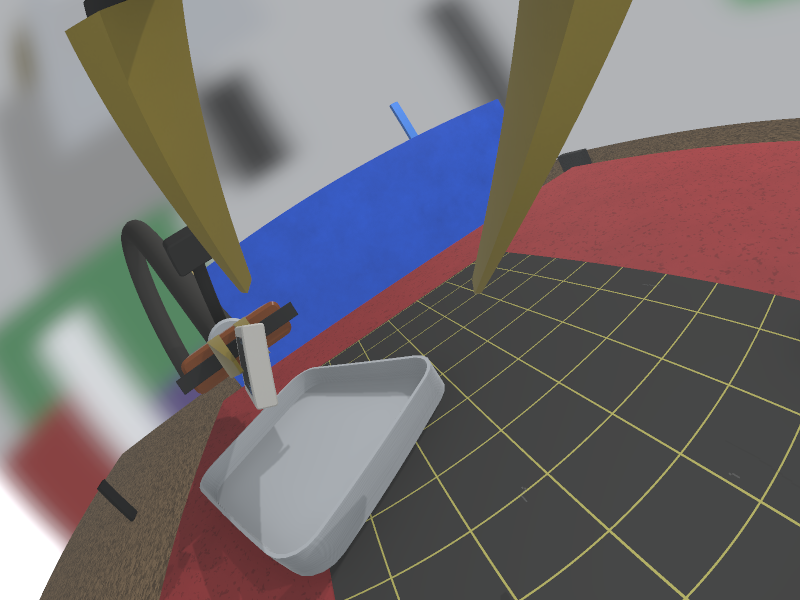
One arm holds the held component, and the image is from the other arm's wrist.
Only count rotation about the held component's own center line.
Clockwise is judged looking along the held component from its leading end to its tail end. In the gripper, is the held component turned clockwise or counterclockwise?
Clockwise
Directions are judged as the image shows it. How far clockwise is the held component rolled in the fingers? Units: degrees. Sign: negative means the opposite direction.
25
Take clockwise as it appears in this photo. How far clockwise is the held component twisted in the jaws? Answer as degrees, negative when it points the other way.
25
